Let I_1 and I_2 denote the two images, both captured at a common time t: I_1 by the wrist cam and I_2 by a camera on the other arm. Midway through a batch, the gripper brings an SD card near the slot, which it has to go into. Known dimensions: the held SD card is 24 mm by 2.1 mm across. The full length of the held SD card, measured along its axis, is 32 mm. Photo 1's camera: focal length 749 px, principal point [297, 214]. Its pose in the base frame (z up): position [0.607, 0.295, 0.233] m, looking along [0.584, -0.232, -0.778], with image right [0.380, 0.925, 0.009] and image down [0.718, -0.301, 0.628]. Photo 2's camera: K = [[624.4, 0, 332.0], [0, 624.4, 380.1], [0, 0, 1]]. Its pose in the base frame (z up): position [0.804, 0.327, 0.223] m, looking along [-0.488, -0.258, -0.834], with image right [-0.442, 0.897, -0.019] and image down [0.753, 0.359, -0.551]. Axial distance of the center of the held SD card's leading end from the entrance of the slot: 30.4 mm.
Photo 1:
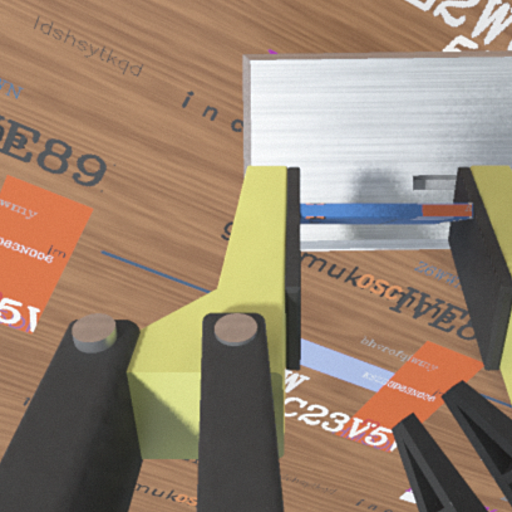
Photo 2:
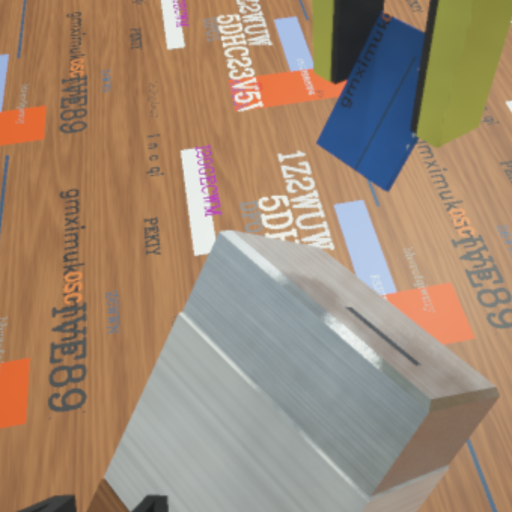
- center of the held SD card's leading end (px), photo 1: [365, 219]
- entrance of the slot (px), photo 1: [469, 181]
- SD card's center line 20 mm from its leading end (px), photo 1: [377, 214]
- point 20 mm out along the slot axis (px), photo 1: [492, 173]
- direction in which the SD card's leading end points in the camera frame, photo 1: [0.00, 0.04, 1.00]
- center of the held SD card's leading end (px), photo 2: [351, 167]
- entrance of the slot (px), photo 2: [382, 335]
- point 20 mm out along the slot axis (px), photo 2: [424, 266]
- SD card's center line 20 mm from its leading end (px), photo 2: [394, 85]
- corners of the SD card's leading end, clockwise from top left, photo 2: [315, 143], [320, 145], [388, 192], [384, 190]
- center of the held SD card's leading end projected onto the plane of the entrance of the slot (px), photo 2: [293, 276]
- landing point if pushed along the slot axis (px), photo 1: [353, 224]

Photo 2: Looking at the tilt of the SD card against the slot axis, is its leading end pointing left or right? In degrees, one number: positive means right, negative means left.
0

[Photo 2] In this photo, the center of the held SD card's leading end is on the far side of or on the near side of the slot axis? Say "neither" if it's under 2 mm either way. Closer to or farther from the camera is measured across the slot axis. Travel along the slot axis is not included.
far side

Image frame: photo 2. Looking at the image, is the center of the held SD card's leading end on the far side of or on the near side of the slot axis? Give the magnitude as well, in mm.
5 mm to the far side

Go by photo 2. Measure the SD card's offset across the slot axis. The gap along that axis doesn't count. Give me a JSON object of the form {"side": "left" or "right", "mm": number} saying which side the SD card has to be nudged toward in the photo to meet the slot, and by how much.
{"side": "right", "mm": 27}

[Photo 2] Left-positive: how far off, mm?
27 mm
